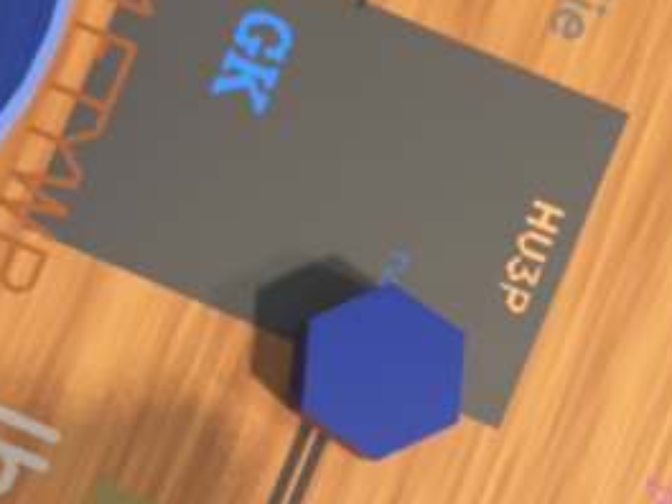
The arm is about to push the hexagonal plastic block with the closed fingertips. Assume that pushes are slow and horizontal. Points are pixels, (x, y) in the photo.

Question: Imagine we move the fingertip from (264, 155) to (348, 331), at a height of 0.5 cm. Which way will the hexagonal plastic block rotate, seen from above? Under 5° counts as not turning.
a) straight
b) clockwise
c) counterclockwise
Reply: a
